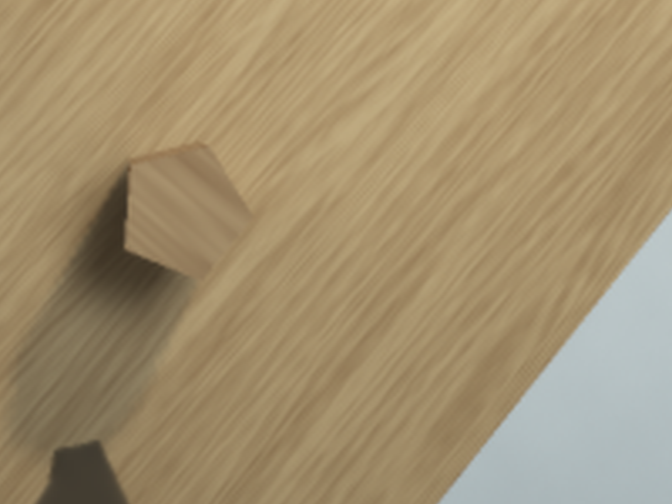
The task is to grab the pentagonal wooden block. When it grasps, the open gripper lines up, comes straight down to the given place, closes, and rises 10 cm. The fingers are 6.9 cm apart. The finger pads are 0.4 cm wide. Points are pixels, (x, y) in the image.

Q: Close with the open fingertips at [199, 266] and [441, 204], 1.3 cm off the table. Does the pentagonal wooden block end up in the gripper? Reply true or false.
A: false
